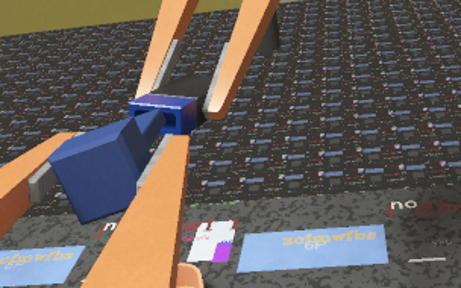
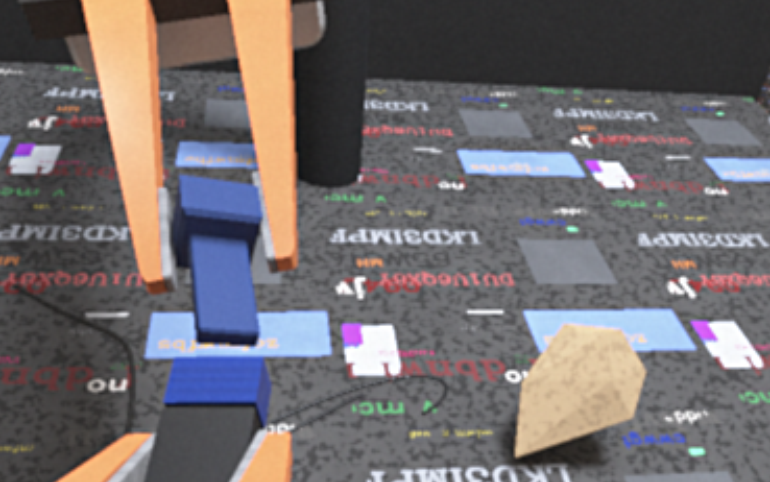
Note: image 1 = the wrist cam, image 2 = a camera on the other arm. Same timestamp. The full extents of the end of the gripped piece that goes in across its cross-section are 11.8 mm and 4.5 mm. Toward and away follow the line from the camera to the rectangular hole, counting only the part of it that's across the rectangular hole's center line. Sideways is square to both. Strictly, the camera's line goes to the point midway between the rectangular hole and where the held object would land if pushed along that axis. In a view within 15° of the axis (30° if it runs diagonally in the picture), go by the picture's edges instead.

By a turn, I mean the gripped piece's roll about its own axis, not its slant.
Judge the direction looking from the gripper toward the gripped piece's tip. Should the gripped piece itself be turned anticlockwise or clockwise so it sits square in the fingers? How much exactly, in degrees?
clockwise, 22°
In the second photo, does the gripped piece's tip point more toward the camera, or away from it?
toward
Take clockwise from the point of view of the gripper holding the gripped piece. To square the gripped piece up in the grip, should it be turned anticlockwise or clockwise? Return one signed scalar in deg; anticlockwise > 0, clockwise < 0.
-22
